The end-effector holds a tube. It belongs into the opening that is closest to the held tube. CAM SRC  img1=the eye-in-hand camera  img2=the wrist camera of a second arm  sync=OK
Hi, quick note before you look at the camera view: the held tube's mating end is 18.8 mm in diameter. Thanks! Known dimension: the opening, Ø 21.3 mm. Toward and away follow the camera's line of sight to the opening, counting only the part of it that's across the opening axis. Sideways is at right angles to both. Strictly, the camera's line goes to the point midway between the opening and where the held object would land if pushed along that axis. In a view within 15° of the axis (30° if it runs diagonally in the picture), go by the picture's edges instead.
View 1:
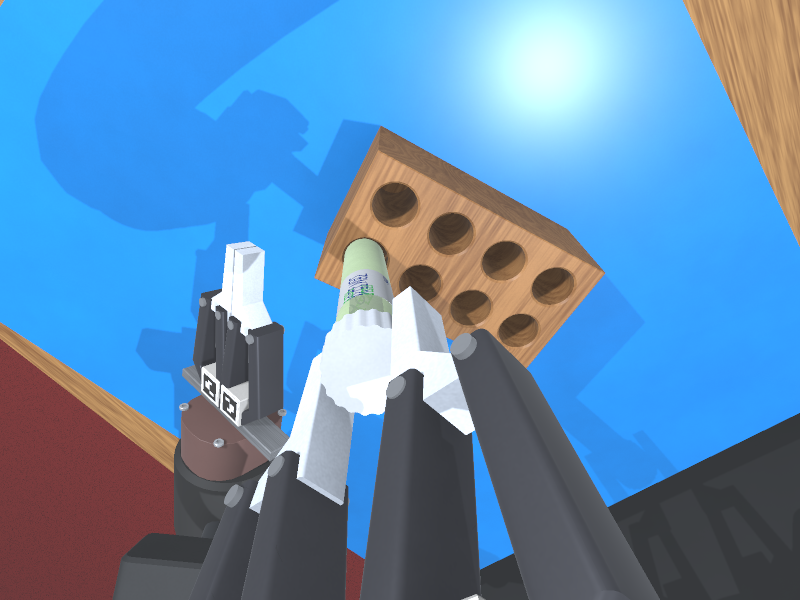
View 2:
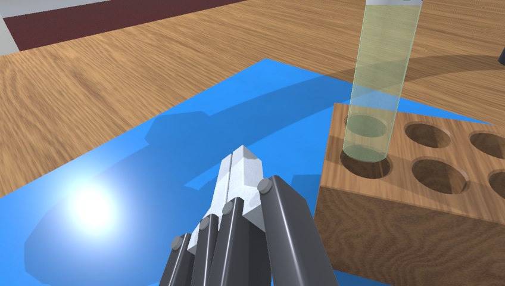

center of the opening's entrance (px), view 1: (365, 259)
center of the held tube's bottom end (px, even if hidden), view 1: (364, 257)
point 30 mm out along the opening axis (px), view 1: (362, 288)
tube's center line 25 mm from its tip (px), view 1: (364, 270)
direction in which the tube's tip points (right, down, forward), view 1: [-0.08, -0.30, 0.95]
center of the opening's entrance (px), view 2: (366, 160)
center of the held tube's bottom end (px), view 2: (363, 153)
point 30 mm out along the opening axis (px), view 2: (383, 103)
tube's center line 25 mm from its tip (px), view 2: (374, 100)
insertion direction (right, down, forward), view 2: [0.00, 0.79, 0.61]
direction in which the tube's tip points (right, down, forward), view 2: [-0.02, 0.91, 0.42]
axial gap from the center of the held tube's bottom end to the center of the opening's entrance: 3 mm
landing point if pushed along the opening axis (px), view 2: (362, 157)
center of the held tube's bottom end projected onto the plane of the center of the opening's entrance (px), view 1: (364, 255)
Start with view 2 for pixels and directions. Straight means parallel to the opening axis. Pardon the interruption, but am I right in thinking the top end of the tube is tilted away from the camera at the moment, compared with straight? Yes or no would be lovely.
Yes
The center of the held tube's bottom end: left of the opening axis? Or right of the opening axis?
left
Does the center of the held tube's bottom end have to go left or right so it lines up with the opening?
right
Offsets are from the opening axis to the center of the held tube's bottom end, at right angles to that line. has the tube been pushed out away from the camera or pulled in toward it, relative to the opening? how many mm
pushed out away from the camera, 1 mm
